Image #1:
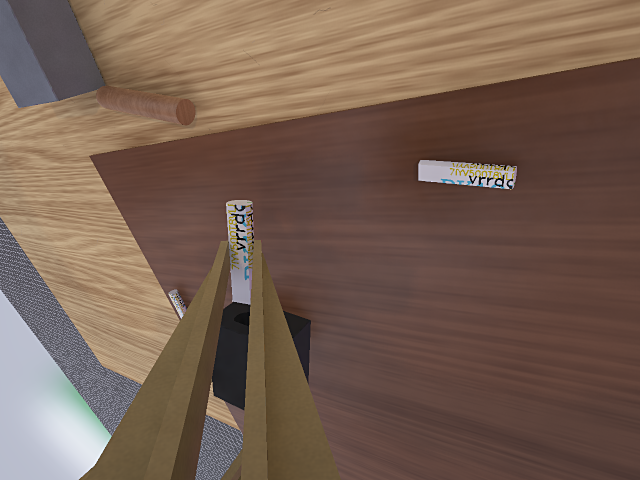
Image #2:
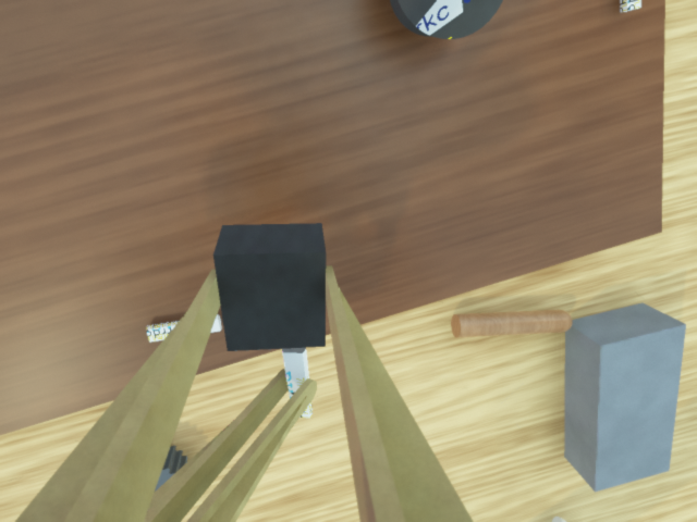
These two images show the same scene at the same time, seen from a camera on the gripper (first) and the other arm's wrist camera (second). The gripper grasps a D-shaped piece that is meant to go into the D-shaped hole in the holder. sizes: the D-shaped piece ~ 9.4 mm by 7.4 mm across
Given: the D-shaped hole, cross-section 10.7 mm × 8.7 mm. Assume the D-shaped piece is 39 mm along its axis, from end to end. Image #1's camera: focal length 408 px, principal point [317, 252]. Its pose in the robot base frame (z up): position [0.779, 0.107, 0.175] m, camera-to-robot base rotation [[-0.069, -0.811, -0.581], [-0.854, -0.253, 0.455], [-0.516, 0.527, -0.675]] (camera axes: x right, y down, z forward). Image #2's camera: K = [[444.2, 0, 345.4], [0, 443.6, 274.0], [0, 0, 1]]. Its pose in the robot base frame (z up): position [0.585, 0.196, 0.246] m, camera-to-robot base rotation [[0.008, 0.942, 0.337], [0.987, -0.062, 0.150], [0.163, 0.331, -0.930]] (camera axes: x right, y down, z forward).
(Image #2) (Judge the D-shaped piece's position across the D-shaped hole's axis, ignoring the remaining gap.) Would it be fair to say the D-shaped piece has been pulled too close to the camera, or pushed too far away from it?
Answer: pushed
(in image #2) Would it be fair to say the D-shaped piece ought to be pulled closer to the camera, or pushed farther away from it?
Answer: pulled
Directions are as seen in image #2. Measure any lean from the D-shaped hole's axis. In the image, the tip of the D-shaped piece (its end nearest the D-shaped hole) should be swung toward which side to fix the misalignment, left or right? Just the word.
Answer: right
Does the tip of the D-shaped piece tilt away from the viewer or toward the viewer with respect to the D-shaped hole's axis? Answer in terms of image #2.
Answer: Toward
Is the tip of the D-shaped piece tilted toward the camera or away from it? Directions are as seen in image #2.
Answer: toward
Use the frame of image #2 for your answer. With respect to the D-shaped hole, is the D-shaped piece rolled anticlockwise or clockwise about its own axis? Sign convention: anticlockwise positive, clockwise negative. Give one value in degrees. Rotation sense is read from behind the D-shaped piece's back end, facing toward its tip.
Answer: 10.1
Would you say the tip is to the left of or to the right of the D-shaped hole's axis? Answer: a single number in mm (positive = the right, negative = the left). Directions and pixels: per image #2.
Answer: 1.7
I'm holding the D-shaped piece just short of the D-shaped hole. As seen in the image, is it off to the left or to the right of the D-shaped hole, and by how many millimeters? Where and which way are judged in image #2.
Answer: To the right, 1.7 mm
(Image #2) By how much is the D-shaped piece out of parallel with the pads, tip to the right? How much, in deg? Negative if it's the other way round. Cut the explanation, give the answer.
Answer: 0.0
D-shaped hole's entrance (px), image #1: [247, 319]
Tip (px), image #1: [244, 300]
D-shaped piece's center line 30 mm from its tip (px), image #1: [240, 227]
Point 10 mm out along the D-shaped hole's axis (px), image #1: [246, 298]
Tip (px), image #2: [294, 348]
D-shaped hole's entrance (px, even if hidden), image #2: [288, 334]
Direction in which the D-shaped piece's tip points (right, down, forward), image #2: [-0.02, -0.82, -0.57]
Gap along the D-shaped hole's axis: 8.1 mm
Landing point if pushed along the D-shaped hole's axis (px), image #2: [293, 332]
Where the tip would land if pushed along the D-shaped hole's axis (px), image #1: [245, 317]
